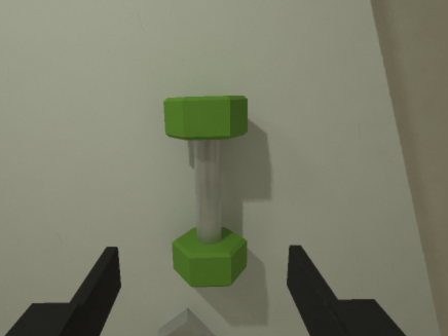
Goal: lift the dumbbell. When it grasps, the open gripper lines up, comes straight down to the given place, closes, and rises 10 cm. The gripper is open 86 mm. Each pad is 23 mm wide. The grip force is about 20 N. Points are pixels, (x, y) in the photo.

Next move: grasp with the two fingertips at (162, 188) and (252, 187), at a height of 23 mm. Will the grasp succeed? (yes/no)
yes
